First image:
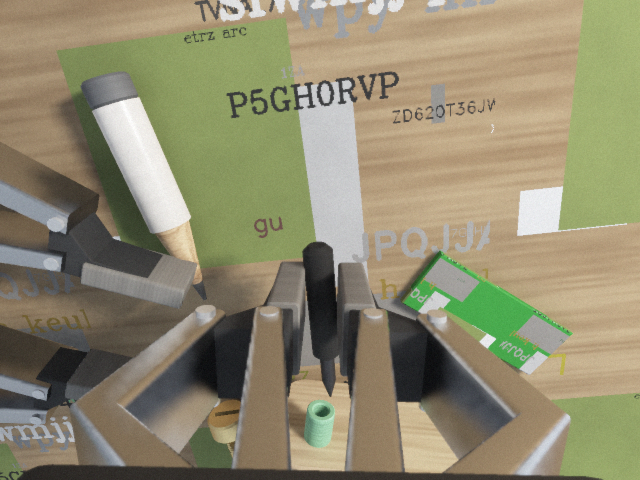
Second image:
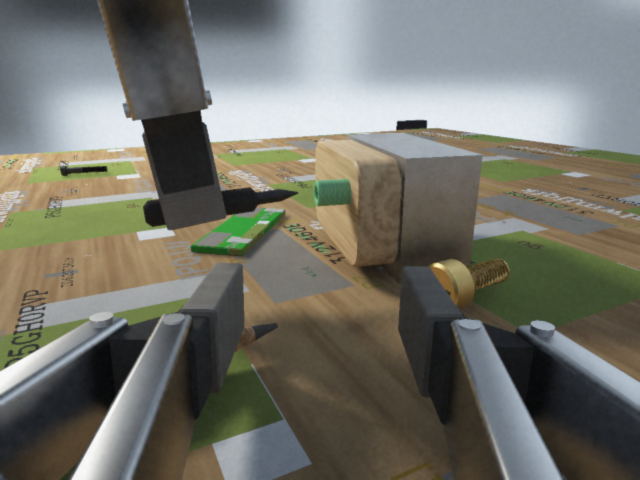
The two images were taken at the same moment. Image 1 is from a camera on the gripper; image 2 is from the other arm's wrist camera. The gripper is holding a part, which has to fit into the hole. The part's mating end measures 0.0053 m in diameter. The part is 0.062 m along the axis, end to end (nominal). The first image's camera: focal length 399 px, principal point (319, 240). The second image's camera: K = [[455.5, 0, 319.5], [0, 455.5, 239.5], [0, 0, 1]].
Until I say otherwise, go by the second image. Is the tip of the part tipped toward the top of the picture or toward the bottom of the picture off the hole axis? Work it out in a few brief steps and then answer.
Tip at (298, 192)
50 mm back along its center line: (177, 209)
If it were straight, that would be at (175, 200)
The difference has a component of 9.8 px toward the bottom of the picture
At about 2.55 px/mm, that's 9.8 / 2.55 = 3.8 mm
Its back end leans asin(3.8 / 50) = 4° that way, so its tip points toward the top of the picture
Answer: Up
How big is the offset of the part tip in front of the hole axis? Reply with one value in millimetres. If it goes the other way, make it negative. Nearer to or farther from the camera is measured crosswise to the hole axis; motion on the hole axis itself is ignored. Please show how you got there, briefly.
The second image: tip at (298, 192), hole at (316, 193)
The first image: tip at (330, 396), hole at (321, 409)
Let g be the gap along the axis, d the offset away from the second image's camera, and s the offset downward in the second image
s ≈ -0.8 mm
In the second image it looks 7.6 mm out along the axis: 0.98 g + 0.21 d = 7.6
In the first image it looks 2.7 mm across the axis (right is positive): 0.94 d - 0.33 s = 2.7
Solving: g = 7.2 mm, d = 2.6 mm
Answer: -2.6
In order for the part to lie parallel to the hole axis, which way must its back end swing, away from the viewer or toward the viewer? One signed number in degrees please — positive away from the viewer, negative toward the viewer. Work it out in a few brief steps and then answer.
If it were straight, the part would be seen about 80° from end-on
It's seen about 70° from end-on
Its back end leans 80 - 70 = 10° toward the viewer, so its tip points away from the viewer
Answer: 10
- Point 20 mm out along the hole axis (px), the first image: (327, 368)
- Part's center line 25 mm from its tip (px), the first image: (325, 340)
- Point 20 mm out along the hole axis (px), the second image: (268, 196)
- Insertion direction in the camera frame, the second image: [0.97, -0.08, 0.21]
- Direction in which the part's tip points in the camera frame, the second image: [0.91, -0.17, 0.37]
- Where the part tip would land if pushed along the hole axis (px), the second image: (314, 191)
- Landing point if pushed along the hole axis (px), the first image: (328, 410)
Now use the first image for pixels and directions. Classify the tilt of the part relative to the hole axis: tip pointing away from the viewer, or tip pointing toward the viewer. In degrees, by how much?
1° toward
